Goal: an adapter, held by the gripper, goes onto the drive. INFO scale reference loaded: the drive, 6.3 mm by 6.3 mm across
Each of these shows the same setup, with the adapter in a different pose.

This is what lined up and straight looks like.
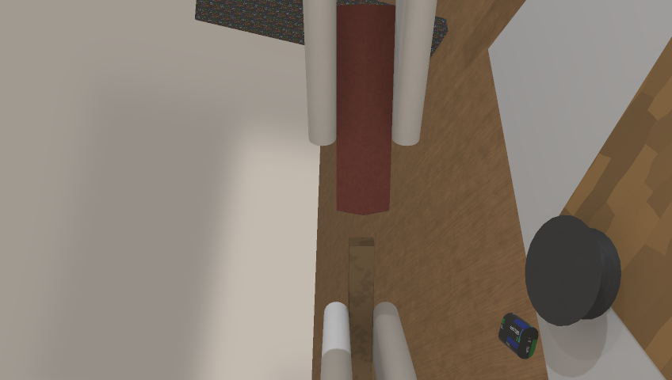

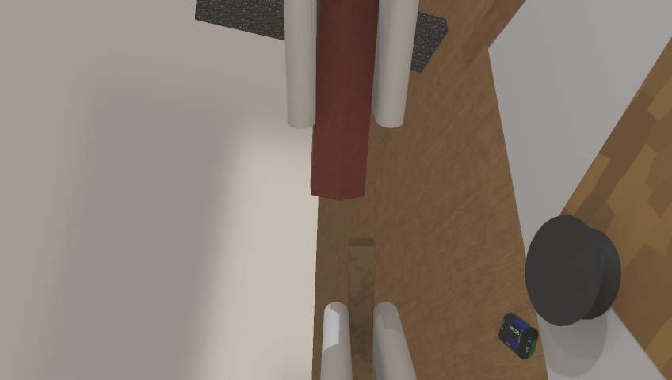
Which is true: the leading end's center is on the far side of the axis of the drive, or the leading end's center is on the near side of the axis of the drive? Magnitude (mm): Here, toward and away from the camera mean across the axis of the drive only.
0.2 mm to the far side

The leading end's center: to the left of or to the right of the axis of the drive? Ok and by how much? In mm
6.3 mm left

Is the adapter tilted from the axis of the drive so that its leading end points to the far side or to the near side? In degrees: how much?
1° to the far side

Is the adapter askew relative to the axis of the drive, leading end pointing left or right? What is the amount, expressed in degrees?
3° left
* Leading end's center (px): (336, 191)
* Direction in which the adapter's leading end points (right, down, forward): [-0.06, 0.96, 0.29]

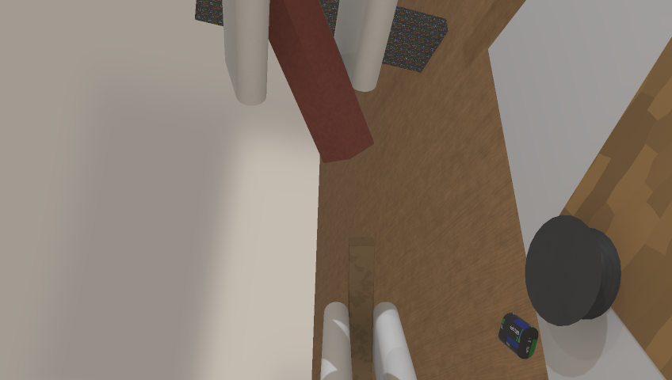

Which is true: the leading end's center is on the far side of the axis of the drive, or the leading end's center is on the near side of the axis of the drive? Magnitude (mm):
0.4 mm to the far side

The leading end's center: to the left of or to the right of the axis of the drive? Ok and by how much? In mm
3.5 mm left

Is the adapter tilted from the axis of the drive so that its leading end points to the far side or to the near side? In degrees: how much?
11° to the far side

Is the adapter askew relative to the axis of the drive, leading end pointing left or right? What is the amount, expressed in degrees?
21° right
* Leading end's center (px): (348, 148)
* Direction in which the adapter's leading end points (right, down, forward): [0.37, 0.84, 0.40]
